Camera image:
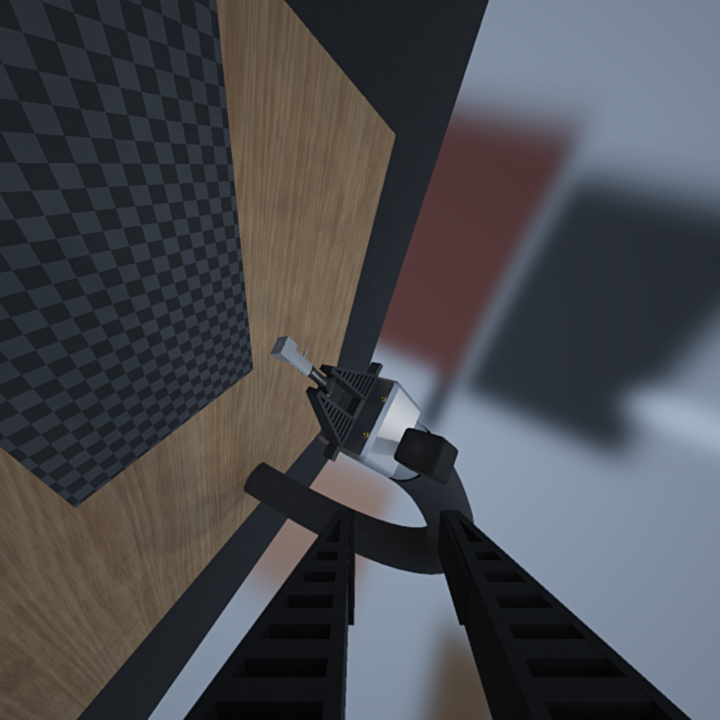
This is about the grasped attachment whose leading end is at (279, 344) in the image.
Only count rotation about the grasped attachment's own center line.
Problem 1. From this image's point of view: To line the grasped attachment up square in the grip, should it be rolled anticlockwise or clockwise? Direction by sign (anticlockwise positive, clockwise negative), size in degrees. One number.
-14
